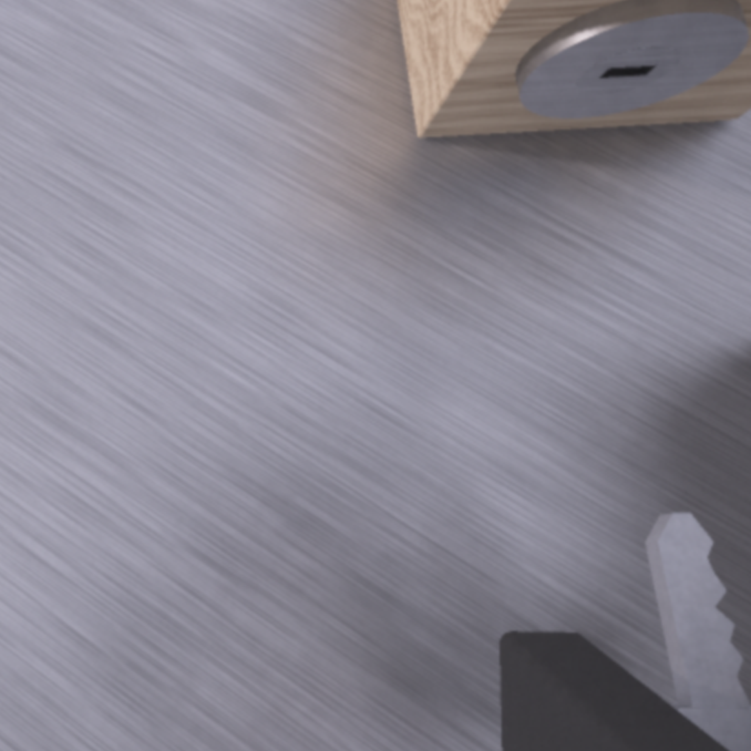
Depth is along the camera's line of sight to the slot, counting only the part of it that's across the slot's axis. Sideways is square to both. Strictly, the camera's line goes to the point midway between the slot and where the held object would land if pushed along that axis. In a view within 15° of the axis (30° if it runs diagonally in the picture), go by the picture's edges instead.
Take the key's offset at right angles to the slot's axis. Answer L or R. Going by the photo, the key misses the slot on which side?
L
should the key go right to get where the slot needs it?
yes
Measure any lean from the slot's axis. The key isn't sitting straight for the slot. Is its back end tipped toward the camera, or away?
Toward
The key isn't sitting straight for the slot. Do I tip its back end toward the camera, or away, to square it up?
Away
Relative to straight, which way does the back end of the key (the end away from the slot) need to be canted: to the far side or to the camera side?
Far side
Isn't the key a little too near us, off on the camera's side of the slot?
Yes
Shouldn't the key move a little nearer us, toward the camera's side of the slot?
No
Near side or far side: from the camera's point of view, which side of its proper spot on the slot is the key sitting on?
Near side
